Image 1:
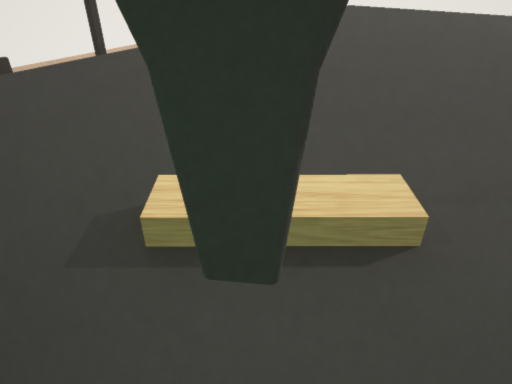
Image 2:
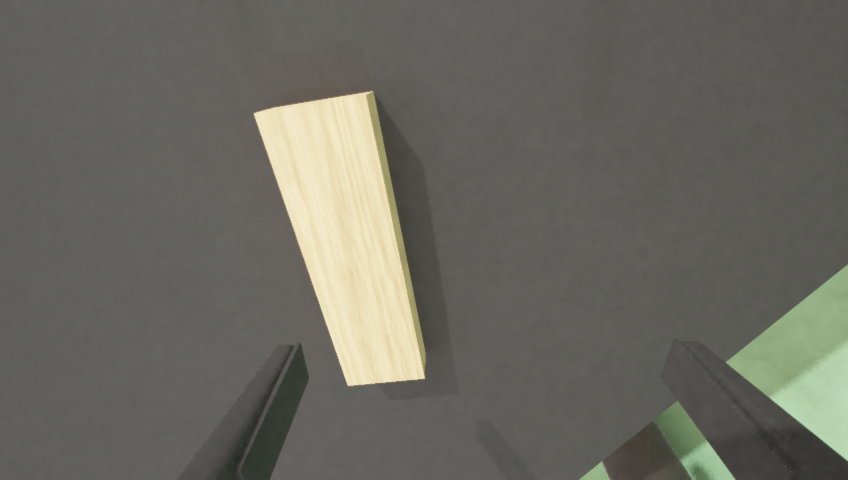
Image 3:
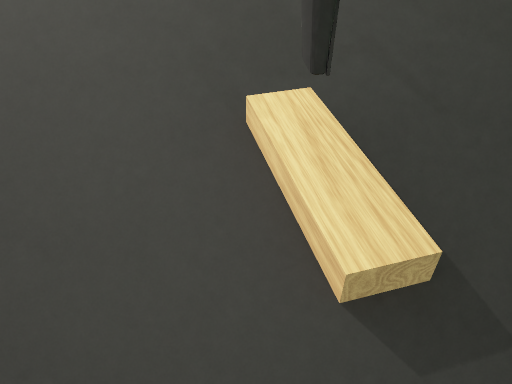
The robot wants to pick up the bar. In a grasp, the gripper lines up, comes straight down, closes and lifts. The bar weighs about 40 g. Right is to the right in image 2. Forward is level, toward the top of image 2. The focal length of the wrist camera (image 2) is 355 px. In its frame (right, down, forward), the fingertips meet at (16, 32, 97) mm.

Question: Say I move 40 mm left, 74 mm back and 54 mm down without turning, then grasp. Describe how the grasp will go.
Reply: The fingers miss it, and close on air.

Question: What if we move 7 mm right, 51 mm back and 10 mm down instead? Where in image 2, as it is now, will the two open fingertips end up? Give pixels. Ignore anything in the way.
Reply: (353, 443) and (625, 443)

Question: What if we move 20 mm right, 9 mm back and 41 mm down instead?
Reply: (394, 300) and (649, 297)

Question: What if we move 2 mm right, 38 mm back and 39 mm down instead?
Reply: (351, 357) and (586, 355)

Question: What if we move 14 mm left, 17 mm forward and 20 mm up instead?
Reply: (195, 370) and (681, 367)

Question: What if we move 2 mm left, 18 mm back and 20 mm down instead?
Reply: (325, 354) and (609, 352)
